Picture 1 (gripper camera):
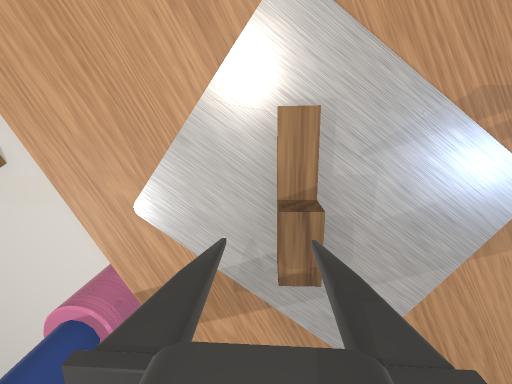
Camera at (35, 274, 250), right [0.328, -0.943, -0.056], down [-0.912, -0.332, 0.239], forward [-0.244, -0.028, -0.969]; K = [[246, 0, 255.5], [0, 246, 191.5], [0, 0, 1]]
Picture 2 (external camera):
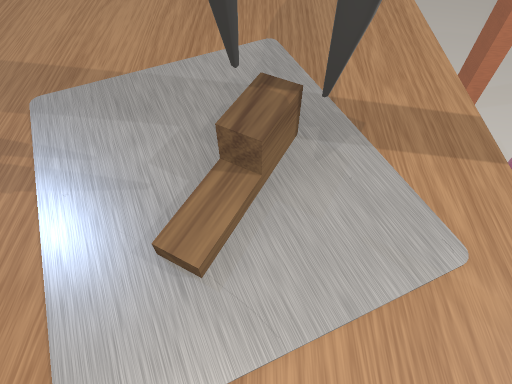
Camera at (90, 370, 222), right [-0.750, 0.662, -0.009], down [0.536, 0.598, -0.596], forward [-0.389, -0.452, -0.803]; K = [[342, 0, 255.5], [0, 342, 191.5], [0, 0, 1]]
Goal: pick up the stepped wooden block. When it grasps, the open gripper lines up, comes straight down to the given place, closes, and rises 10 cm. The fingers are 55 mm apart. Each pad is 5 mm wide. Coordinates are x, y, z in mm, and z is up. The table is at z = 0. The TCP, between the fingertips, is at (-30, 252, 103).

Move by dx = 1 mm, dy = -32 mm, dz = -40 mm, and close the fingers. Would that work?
No

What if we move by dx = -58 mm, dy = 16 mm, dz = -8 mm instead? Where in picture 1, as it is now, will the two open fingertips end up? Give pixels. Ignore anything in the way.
(184, 295) and (258, 298)

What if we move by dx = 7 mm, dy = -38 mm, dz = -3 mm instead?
(284, 247) and (368, 250)
